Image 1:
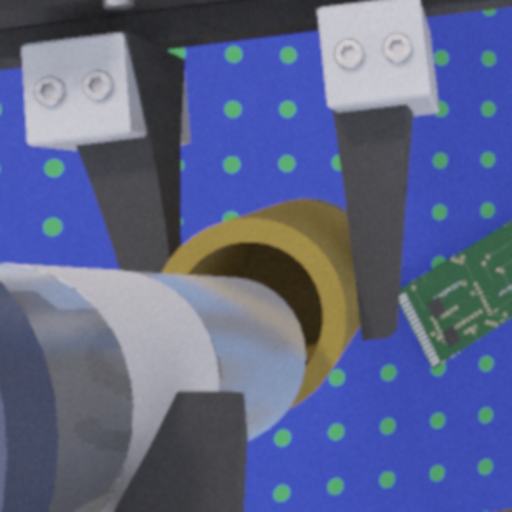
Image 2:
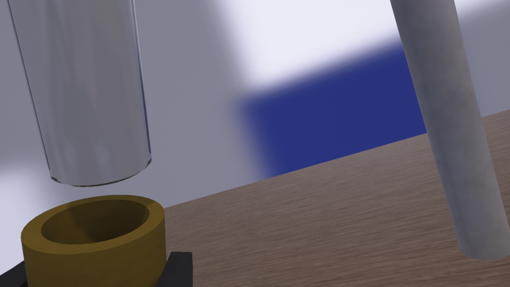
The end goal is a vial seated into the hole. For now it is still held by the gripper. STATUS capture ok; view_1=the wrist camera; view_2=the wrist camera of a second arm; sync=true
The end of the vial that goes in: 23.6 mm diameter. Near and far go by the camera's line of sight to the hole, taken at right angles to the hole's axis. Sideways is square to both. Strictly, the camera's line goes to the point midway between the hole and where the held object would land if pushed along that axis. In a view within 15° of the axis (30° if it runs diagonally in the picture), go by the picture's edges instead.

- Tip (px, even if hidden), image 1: [227, 359]
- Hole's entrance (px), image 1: [247, 317]
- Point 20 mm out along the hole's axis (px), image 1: [215, 342]
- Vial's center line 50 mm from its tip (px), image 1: [107, 389]
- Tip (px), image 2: [103, 166]
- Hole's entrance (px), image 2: [98, 218]
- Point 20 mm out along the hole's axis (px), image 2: [91, 141]
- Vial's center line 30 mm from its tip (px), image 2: [82, 42]
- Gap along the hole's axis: 12.6 mm
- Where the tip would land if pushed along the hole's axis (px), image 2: [107, 212]
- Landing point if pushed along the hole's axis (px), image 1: [246, 342]
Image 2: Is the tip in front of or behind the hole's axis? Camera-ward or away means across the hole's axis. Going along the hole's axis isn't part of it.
Behind
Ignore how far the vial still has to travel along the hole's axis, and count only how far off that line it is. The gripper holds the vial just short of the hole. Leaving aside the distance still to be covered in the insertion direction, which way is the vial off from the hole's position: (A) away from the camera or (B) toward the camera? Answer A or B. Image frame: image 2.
A
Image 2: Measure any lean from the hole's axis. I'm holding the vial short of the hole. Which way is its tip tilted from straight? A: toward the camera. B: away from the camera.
B
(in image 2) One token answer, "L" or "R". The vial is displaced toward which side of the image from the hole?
R
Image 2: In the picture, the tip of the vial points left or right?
right
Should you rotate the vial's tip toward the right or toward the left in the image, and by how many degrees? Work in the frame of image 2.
Toward the left, 4.4°
